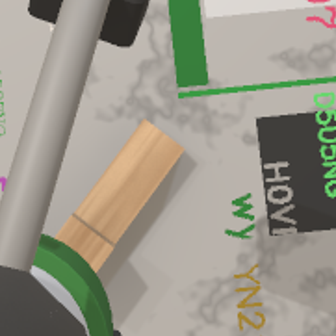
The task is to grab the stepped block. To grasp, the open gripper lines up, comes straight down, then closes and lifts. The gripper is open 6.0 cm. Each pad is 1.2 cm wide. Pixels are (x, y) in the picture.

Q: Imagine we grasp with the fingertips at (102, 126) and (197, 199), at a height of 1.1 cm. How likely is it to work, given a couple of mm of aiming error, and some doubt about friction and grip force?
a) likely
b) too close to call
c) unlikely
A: a
